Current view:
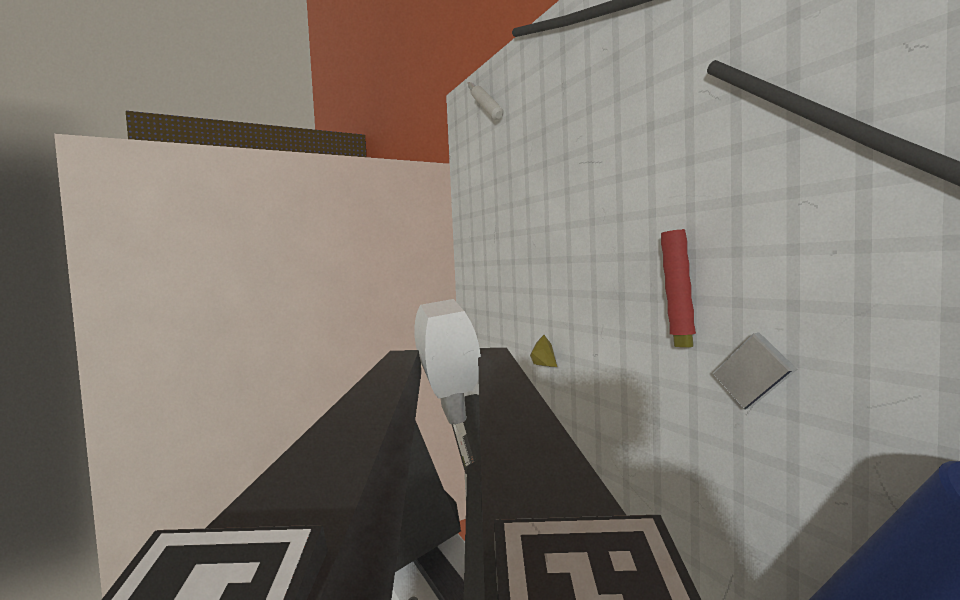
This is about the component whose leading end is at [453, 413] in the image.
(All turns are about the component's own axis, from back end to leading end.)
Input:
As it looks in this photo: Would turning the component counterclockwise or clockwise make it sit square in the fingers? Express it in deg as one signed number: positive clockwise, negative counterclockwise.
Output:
17

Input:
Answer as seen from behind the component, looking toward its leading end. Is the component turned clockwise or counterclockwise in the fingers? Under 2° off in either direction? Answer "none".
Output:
counterclockwise

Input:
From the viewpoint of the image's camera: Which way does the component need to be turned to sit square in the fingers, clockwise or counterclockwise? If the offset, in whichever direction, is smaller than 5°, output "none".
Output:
clockwise
